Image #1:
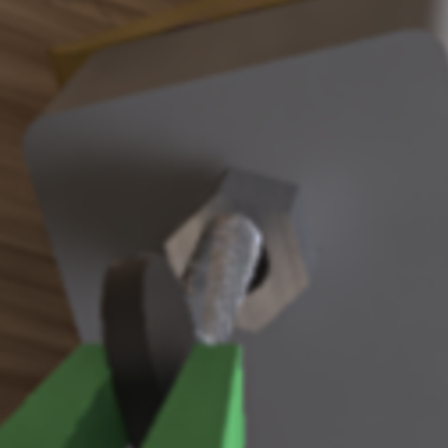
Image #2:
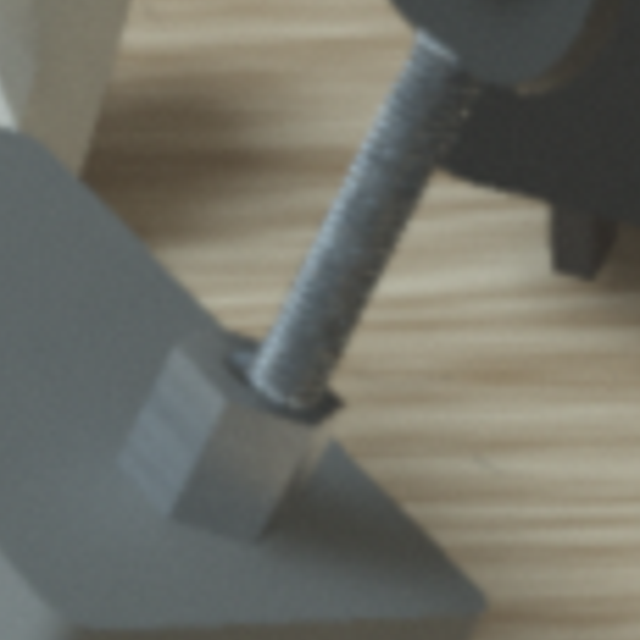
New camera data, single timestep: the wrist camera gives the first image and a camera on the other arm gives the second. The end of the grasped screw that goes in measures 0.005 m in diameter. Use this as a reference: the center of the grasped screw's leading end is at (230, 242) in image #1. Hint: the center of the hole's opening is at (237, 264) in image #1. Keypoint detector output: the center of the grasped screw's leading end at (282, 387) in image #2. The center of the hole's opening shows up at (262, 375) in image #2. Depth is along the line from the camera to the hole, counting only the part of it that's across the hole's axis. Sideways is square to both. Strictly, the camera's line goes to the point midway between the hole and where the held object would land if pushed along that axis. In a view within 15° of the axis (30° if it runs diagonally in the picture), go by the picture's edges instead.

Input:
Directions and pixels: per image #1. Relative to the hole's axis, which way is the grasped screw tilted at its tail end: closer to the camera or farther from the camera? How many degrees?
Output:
3° farther
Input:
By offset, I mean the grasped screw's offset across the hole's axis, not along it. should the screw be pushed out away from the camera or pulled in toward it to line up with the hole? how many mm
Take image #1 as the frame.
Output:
pushed out away from the camera, 1.7 mm
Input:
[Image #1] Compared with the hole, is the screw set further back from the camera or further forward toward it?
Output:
Further forward
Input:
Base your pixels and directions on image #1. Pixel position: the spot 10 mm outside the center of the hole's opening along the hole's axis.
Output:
(222, 302)
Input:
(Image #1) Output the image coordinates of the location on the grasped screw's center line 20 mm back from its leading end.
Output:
(192, 333)
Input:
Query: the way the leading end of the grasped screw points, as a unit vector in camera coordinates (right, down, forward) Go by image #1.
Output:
[0.01, -0.33, 0.94]
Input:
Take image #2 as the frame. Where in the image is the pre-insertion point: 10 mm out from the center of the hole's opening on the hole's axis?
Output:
(329, 244)
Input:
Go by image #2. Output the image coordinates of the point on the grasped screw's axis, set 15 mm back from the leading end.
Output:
(385, 185)
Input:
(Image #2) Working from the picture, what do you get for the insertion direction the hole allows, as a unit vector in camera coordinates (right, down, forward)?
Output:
[-0.47, 0.83, 0.30]
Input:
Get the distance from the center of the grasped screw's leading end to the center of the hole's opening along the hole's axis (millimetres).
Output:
0.4
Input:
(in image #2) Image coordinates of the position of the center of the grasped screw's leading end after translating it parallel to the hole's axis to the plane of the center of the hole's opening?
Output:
(279, 393)
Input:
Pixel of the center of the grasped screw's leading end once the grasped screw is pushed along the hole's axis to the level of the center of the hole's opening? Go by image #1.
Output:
(230, 240)
